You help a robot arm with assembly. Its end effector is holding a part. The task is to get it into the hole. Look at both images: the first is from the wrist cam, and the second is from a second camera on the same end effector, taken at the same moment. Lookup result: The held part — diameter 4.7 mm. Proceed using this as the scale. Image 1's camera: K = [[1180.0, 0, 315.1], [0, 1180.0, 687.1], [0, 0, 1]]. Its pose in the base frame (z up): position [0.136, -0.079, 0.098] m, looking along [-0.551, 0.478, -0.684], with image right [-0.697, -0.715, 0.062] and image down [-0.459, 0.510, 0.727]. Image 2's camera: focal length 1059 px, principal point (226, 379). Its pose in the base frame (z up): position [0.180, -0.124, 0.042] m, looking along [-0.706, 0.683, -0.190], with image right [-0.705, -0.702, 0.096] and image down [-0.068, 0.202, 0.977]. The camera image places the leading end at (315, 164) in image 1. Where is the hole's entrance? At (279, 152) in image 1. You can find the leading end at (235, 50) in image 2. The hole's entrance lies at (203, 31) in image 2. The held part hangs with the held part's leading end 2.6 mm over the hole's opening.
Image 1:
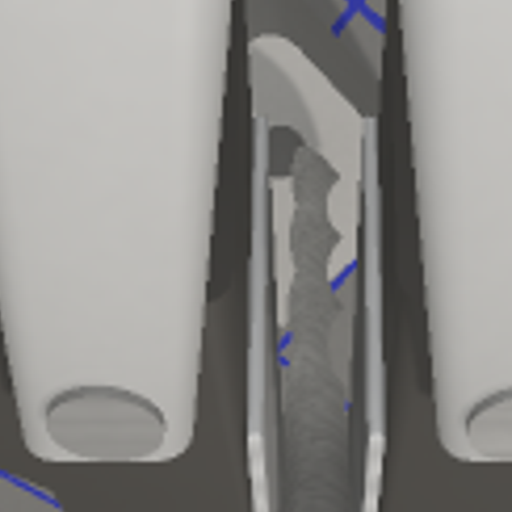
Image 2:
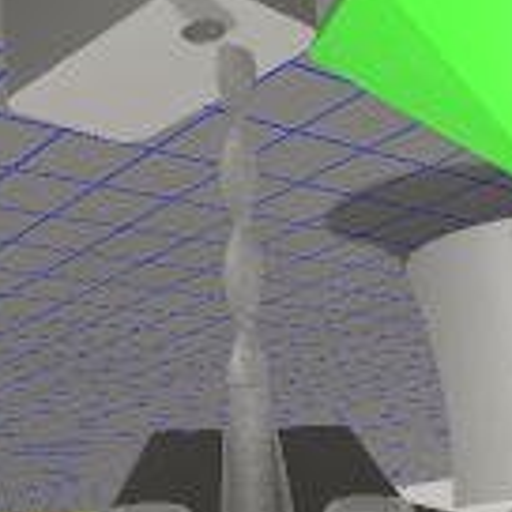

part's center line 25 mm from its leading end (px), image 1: (315, 299)
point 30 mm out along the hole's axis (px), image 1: (294, 305)
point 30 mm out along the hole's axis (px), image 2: (229, 282)
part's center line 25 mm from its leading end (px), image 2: (243, 261)
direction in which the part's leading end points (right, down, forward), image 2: [-0.03, -0.99, 0.16]
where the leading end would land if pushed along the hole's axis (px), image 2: (233, 29)
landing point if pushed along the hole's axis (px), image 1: (314, 153)

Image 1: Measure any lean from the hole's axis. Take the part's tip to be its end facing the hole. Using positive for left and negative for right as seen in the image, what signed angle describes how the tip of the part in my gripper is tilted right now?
-4°

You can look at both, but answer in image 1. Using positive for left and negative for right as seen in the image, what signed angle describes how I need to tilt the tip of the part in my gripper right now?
4°

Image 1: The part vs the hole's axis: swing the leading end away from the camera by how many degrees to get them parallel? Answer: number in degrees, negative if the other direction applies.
1

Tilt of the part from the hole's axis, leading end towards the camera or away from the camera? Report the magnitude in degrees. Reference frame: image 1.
1° towards

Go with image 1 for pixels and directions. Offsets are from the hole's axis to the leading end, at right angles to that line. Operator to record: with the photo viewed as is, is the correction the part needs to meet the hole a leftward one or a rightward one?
Leftward

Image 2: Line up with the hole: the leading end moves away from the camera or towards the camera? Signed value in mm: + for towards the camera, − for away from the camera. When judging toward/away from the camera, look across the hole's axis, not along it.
0.3

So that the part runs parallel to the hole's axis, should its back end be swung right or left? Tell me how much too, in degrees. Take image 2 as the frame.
4° right
